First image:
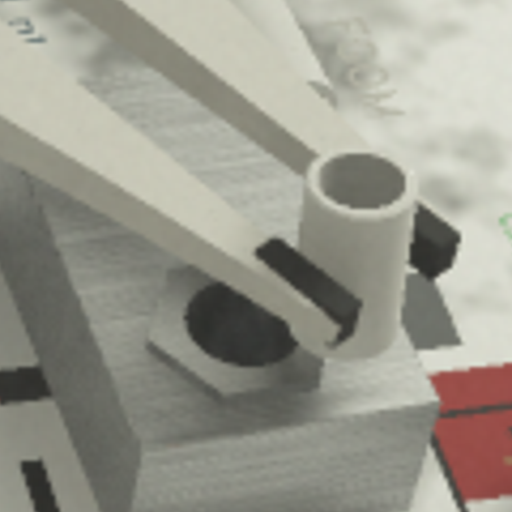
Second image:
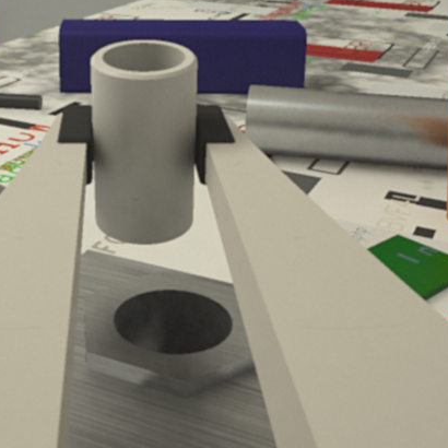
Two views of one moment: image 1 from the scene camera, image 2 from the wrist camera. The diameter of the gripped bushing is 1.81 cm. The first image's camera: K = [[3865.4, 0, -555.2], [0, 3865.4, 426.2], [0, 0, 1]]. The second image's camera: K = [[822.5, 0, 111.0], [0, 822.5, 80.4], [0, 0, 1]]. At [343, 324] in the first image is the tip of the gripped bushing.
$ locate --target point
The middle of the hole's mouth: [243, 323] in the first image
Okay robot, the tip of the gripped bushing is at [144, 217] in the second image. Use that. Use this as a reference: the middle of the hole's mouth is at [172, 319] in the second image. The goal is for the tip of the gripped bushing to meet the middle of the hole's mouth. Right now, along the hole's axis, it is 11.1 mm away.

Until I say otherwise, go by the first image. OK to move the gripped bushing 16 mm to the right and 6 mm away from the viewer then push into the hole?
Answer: No. That move goes the wrong way. Tilt the gripped bushing's tail end 5.2° to the right and 4.6° toward the viewer, pivoting on its tip. Shift the gripped bushing 16 mm to the left and 6 mm away from the viewer. Then push it straight in.
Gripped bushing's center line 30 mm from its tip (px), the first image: [360, 189]
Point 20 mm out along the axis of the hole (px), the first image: [261, 244]
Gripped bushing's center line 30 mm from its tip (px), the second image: [143, 66]
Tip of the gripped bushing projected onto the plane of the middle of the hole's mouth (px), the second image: [143, 271]
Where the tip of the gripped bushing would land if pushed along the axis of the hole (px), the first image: [332, 368]
